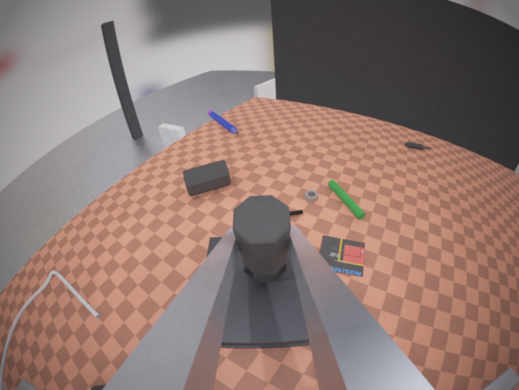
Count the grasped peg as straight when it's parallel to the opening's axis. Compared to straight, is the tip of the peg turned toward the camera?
No
